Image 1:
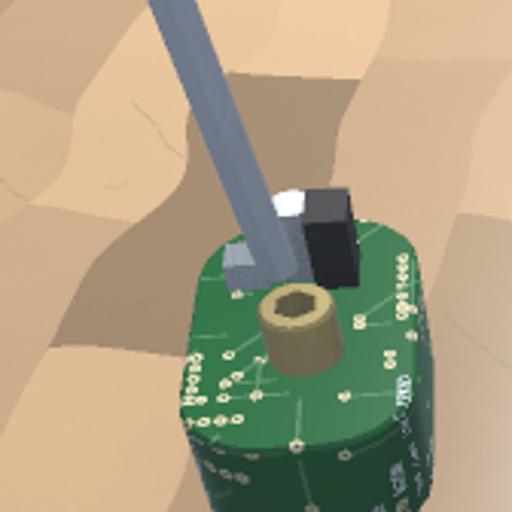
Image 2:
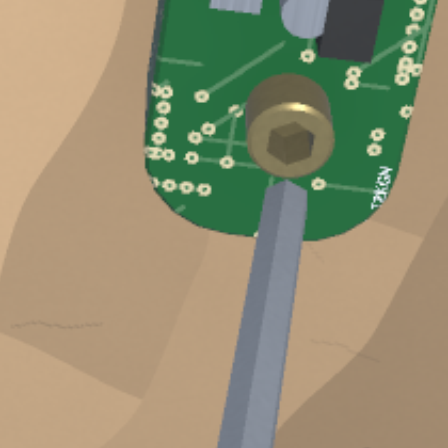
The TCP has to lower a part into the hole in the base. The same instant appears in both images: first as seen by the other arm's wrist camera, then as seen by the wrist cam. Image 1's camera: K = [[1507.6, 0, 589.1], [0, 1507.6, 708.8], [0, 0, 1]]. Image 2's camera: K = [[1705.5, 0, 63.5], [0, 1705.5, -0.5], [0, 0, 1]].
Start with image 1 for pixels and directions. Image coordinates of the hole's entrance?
(295, 304)
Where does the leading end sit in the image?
(279, 273)
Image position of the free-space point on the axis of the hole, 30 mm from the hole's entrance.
(225, 10)
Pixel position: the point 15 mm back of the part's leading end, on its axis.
(222, 129)
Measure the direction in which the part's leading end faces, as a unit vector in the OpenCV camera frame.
[0.18, 0.63, 0.75]
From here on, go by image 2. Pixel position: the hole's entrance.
(290, 143)
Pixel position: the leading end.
(286, 198)
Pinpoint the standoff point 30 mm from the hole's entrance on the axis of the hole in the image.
(312, 352)
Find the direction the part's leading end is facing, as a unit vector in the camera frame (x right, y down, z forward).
[0.20, -0.37, 0.91]
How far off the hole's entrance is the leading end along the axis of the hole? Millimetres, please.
5 mm
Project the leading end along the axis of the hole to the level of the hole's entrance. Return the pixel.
(283, 165)
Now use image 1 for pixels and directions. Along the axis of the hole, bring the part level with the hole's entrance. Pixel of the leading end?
(291, 319)
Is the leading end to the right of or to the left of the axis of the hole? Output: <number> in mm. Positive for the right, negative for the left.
-1
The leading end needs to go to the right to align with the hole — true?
Yes
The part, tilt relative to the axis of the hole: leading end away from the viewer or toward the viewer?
Toward
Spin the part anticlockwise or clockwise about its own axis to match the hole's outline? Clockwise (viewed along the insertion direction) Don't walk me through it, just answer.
Clockwise
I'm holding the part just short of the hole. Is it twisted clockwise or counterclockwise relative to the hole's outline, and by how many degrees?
Counterclockwise, 9 degrees.
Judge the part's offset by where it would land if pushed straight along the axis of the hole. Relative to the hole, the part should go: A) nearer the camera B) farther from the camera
B
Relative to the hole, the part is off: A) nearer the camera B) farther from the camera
A
